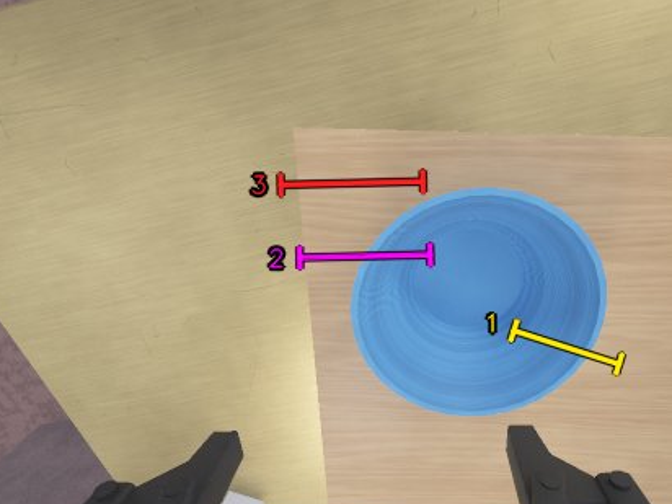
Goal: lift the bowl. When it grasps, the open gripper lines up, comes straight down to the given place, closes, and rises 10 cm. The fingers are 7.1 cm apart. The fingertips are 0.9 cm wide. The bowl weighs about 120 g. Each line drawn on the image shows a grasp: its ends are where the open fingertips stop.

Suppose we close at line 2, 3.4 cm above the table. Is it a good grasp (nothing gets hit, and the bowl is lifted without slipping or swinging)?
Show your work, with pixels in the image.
Open fingertips: [299, 257] and [430, 254]
Way in: clear.
The fingers overlap it by 1.9 cm from their tips.
Width at the pads: 1.9 cm
Once gripped, the pads press on it about 25° from head-on.
Weight: about 120 g
Center of mass: [471, 293], 6.0 cm horizontally from the middle of where it's gripped
That's more twist than the pads can resist.
Answer: No.
